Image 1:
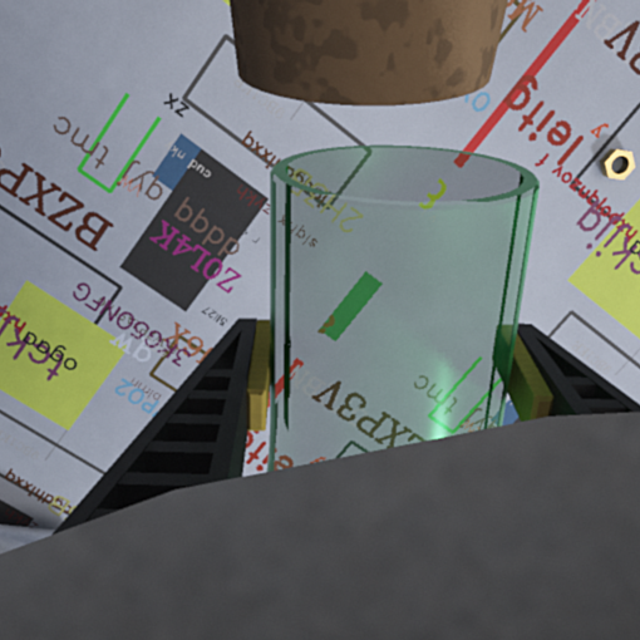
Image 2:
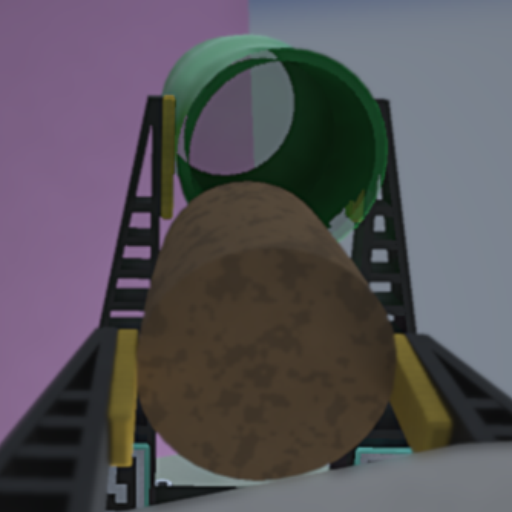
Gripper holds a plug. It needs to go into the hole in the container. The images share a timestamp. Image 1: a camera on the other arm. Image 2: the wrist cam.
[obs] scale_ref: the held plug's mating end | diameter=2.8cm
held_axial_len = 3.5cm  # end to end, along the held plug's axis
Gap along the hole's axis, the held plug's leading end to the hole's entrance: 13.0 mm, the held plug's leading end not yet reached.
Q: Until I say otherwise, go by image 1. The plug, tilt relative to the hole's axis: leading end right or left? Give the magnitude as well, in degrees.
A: 0°

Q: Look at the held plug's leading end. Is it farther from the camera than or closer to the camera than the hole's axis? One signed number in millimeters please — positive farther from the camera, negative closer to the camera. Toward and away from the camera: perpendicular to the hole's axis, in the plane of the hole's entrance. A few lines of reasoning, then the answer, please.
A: Leading end at (362, 70), hole at (402, 170)
Gap along the axis ≈ 13.0 mm
Pushed straight in, it lands at (356, 199)
Its miss has a component of 30.4 px closer to the camera
Scale that way ≈ 2.09 px/mm
Offset = 30.4 / 2.09 = 14.5 mm
Final answer: -14.5

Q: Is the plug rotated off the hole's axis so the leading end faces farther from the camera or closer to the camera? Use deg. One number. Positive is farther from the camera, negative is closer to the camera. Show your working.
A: If it were straight, the plug would be seen about 84° from end-on
It's seen about 77° from end-on
Its tail end leans 84 - 77 = 7° closer to the camera, so its leading end points farther from the camera
Final answer: +7
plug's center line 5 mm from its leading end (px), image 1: (365, 16)
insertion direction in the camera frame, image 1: [-0.01, 0.90, 0.44]
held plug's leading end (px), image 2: (243, 264)
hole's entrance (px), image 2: (282, 158)
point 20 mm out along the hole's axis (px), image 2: (300, 175)
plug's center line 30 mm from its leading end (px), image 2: (261, 352)
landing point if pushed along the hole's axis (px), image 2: (236, 246)

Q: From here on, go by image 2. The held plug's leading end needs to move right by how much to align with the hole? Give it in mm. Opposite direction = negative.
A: +6.6

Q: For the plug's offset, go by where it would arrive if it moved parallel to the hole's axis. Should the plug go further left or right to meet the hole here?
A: right

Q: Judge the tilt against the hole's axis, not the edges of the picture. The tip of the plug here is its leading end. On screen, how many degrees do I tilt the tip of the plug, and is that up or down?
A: 7°, down

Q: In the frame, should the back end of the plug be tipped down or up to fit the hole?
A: up
